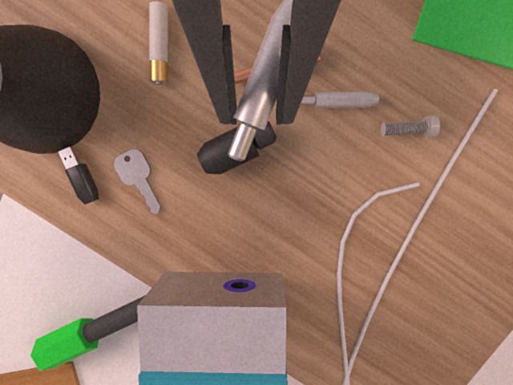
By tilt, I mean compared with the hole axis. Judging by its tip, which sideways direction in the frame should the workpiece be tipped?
Right
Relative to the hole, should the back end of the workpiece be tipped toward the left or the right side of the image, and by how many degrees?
Toward the left side, 22 degrees
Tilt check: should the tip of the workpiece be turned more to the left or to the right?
right
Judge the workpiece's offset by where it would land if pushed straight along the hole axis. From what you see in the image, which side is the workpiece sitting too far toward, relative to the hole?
The left
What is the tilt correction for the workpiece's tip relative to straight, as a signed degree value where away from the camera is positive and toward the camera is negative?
-4°
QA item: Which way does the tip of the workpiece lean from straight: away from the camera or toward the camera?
The tip leans 4° away from the camera.
